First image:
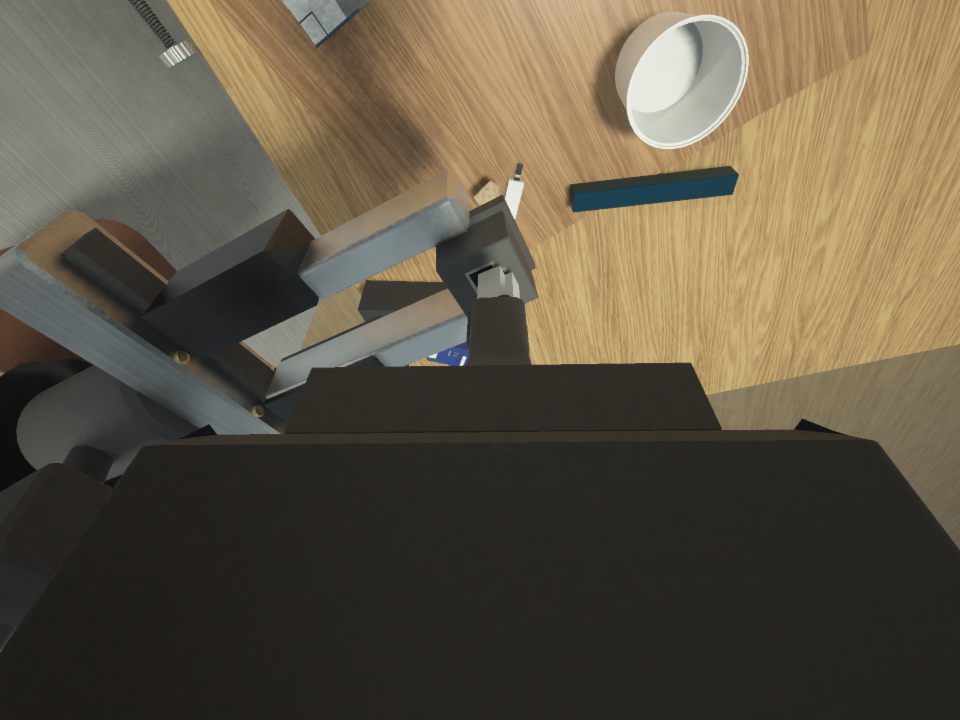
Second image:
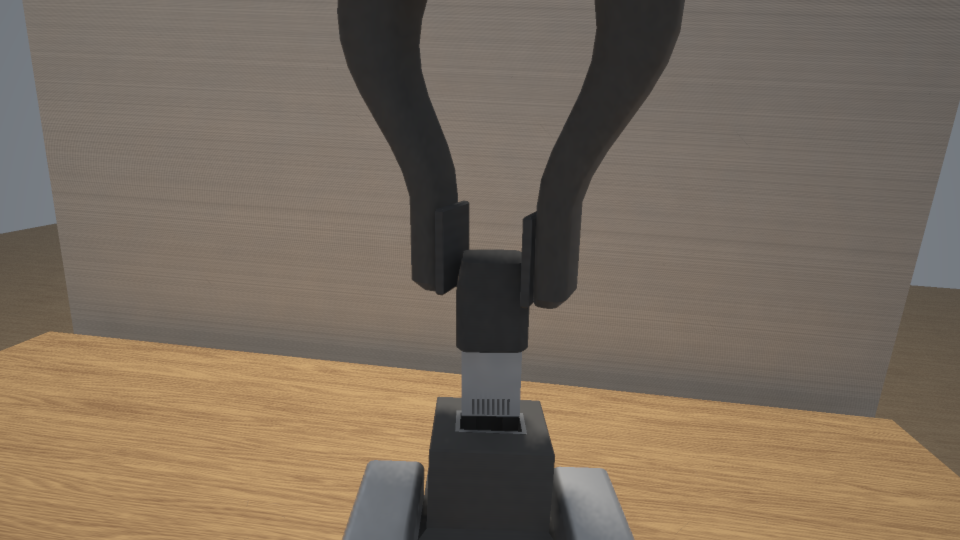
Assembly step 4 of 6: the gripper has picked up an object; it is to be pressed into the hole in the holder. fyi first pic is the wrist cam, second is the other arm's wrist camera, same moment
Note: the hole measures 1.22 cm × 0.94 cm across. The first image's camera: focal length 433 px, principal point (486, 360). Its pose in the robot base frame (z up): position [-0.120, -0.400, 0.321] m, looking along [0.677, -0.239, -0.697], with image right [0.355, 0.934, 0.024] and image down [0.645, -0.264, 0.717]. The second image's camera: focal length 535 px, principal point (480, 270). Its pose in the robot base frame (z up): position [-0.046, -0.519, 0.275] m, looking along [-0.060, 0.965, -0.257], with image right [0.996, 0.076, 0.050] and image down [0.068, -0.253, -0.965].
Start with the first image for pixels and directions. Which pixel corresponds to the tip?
(497, 285)
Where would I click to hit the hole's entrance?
(489, 285)
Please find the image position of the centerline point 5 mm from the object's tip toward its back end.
(497, 295)
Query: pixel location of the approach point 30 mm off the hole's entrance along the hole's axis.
(498, 357)
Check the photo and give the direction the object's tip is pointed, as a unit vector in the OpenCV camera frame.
[0.01, -0.70, 0.72]
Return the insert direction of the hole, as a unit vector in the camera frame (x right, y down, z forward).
[-0.07, -0.70, 0.71]
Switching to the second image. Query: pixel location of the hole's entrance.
(490, 422)
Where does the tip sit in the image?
(490, 408)
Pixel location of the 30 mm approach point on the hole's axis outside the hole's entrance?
(498, 276)
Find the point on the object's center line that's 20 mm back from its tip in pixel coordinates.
(491, 316)
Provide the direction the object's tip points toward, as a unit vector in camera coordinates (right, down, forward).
[-0.01, 0.96, 0.28]
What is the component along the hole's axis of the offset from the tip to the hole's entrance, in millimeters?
1.8
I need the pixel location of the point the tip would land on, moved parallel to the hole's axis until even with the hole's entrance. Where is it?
(489, 416)
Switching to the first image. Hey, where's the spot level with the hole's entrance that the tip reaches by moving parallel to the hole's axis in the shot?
(497, 281)
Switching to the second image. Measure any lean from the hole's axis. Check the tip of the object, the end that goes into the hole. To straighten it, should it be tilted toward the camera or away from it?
Toward the camera
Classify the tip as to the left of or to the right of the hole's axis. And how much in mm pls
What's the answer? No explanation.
0.2 mm left
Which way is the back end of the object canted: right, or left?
It's canted left.
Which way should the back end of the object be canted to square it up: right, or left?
It should be canted right.
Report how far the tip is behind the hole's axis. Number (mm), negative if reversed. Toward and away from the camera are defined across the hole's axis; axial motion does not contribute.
2.6
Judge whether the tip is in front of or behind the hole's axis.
Behind
